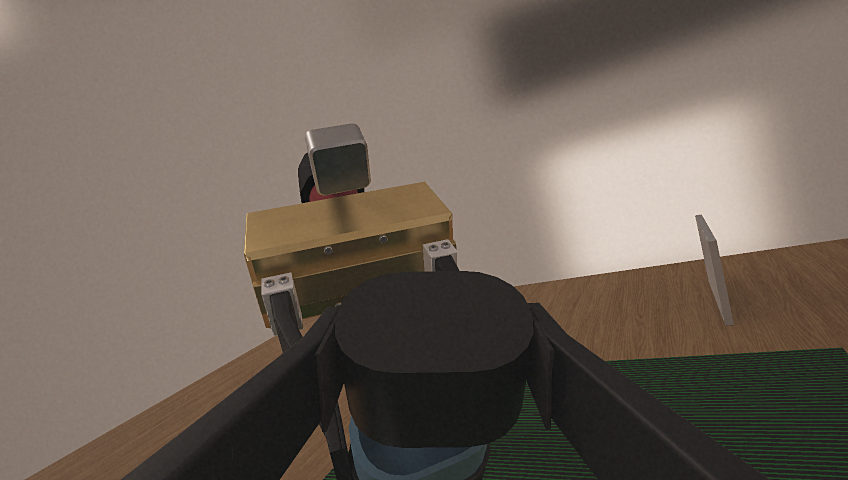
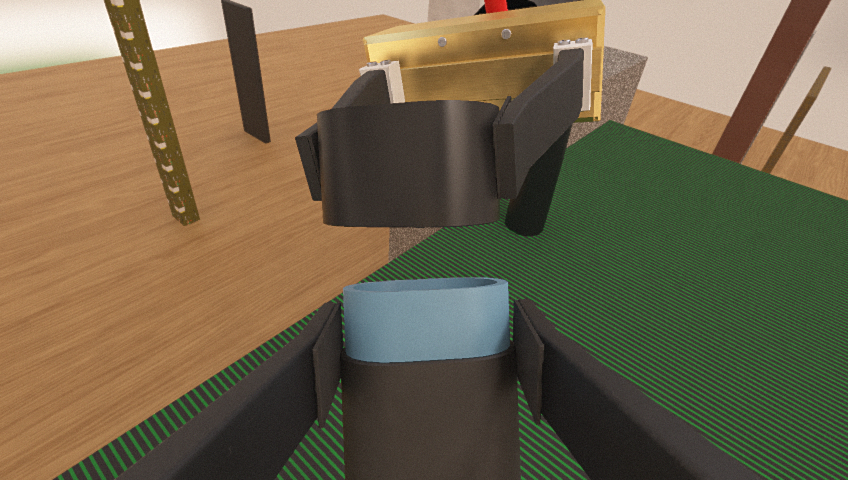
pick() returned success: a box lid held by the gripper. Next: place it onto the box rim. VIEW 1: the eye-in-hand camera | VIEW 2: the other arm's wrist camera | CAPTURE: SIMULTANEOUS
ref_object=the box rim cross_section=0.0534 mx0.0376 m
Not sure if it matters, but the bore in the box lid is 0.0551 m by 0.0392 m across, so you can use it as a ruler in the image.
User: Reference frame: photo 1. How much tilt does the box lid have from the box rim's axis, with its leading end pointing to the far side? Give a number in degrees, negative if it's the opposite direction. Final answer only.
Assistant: -7
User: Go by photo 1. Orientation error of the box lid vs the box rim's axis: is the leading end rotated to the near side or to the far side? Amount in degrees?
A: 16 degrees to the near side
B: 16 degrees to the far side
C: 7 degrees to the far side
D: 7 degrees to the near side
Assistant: D
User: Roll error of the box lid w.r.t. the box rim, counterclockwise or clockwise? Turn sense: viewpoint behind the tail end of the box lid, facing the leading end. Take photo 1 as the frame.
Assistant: clockwise
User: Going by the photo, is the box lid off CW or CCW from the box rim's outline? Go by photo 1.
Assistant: It's off 23° CW.
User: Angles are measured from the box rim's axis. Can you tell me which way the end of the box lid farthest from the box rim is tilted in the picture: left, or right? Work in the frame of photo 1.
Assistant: Left
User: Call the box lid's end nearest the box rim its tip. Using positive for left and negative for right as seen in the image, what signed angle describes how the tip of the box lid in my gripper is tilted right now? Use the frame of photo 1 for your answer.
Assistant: -4°
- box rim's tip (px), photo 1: [421, 420]
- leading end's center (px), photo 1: [434, 389]
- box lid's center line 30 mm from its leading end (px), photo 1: [433, 326]
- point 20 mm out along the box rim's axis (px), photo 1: [422, 391]
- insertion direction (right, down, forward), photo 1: [-0.03, 0.75, 0.66]
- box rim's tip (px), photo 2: [425, 283]
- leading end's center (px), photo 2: [411, 220]
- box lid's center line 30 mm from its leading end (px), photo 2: [408, 127]
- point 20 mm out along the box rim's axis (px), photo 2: [422, 223]
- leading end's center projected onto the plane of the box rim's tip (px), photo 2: [413, 284]
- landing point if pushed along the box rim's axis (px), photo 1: [432, 419]
